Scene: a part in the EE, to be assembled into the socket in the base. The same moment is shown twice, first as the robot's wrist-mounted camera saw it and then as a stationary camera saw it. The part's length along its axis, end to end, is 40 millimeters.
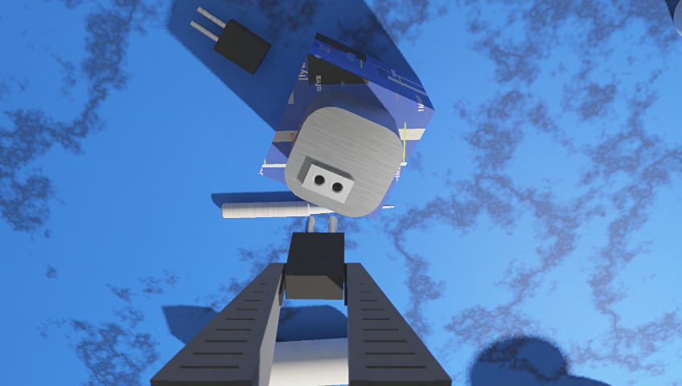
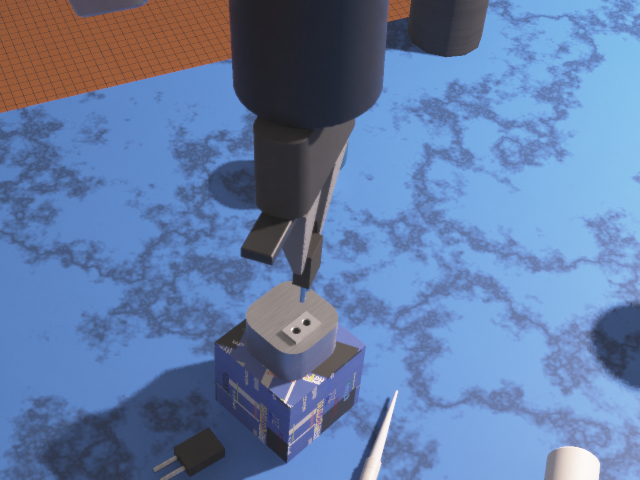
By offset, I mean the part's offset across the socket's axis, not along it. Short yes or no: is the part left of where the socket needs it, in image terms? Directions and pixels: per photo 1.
Yes
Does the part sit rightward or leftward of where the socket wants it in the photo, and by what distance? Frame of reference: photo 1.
Leftward, 1 mm
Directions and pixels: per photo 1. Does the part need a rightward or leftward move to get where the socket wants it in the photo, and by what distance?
Rightward, 1 mm
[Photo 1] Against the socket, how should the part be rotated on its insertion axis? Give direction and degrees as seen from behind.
Clockwise 24°
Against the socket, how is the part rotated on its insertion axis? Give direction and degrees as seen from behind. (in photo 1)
Anticlockwise 24°
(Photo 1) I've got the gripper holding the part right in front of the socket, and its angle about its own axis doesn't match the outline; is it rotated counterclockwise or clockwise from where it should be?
It's rotated 24° counterclockwise from where it should be.
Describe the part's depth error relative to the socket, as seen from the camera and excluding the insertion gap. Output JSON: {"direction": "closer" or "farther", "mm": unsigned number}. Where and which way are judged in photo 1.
{"direction": "farther", "mm": 1}
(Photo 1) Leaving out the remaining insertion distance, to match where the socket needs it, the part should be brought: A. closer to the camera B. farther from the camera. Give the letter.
A
